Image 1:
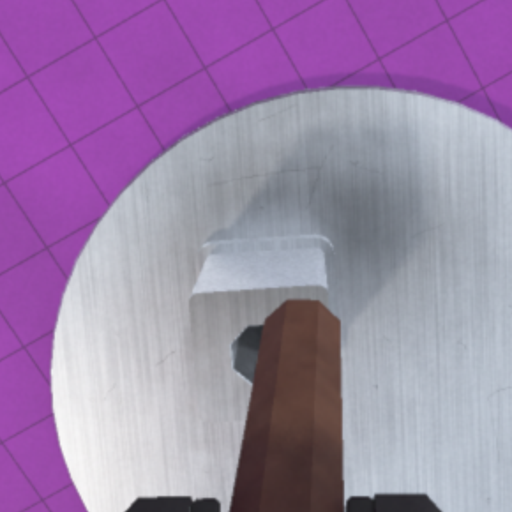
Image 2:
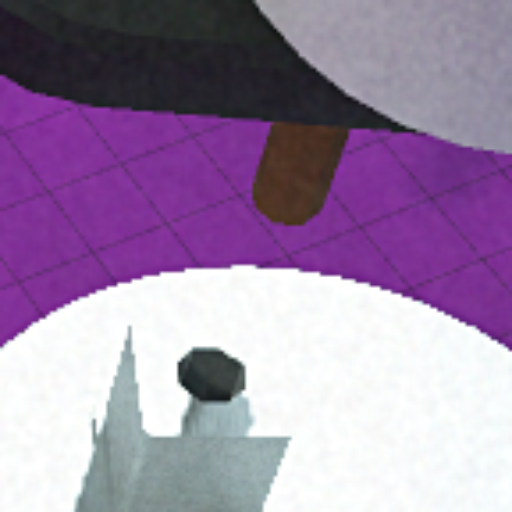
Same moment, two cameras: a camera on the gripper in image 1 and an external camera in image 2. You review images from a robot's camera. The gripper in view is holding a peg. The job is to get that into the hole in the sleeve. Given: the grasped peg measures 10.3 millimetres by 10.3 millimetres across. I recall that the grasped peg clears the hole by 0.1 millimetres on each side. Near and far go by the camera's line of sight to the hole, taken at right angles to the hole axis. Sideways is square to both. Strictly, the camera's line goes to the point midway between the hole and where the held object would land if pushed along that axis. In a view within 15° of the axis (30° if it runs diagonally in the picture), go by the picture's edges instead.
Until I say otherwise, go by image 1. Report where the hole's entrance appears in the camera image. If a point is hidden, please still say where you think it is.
(262,354)

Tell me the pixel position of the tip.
(302,332)

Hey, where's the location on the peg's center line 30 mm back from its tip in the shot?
(291,467)

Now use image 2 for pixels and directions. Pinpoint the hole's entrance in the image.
(211,374)

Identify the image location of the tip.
(286,199)

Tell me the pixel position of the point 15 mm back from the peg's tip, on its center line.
(306,140)

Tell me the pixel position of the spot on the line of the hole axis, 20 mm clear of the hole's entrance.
(238,296)

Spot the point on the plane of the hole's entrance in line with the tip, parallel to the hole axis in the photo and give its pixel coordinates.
(249,305)

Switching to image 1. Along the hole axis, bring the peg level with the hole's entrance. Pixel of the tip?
(302,274)

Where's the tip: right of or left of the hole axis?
right

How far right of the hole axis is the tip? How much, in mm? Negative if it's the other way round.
6

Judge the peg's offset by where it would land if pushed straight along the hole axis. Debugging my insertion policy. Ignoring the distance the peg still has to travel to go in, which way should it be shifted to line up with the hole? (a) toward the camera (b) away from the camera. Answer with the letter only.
b

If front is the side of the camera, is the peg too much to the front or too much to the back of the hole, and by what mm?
Too much to the front, 15 mm.

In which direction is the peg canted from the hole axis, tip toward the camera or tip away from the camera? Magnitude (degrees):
toward, 5°

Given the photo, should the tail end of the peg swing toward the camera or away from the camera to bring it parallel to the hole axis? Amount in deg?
toward, 5°
